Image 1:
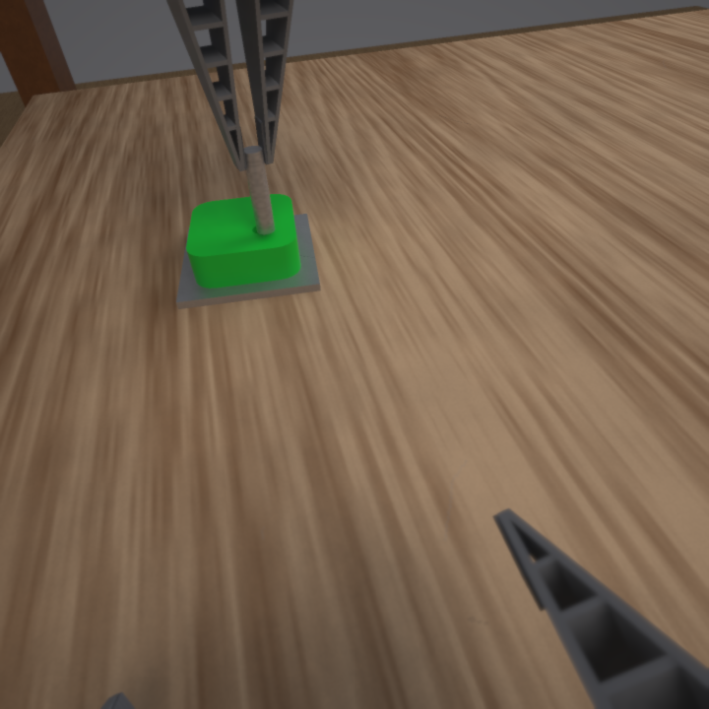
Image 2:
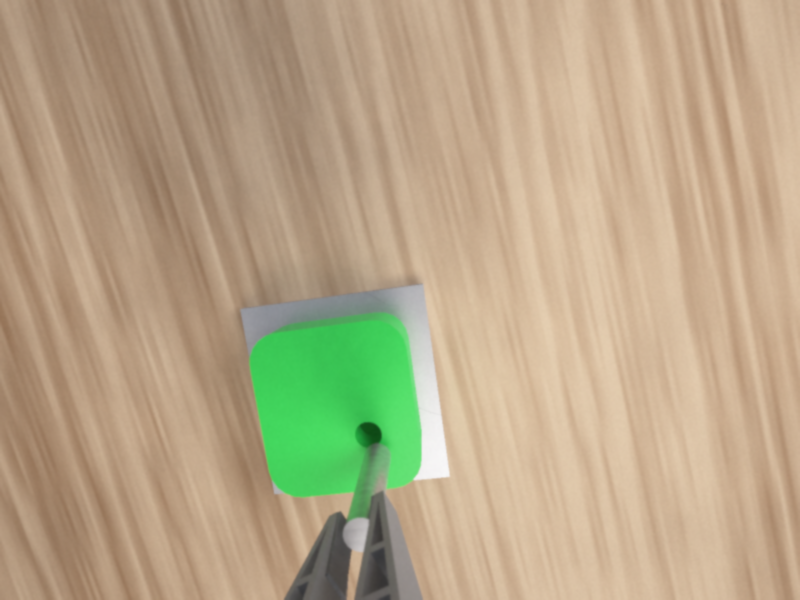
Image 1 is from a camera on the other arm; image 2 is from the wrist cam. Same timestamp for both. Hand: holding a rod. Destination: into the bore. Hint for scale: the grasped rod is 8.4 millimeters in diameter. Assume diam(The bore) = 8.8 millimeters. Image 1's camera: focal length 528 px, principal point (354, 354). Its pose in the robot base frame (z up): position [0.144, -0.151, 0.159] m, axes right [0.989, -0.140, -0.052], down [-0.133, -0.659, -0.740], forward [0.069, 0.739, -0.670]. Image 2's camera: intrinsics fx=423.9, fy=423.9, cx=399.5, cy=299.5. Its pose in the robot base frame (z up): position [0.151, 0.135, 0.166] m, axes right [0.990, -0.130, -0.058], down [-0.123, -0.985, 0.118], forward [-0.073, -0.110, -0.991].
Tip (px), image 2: (377, 456)
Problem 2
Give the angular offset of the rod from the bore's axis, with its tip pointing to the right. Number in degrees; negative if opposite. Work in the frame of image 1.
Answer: 0
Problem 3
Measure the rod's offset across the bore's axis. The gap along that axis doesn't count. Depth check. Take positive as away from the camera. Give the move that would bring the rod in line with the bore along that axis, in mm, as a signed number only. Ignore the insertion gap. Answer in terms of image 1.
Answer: +6.3
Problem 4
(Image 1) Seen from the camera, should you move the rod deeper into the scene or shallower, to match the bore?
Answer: Deeper
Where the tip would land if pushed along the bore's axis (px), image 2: (378, 452)
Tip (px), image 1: (266, 230)
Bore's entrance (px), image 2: (368, 434)
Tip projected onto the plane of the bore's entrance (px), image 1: (266, 234)
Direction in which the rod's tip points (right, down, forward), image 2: [0.05, -0.12, 0.99]
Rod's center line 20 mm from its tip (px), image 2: (370, 492)
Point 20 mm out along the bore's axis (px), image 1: (253, 188)
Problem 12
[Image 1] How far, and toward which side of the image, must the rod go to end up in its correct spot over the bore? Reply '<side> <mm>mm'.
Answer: left 2.0mm
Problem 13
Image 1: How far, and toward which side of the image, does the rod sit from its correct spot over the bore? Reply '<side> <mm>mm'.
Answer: right 2.0mm
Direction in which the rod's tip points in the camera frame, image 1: [0.04, 0.74, 0.67]
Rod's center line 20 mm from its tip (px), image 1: (258, 188)
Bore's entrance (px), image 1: (261, 229)
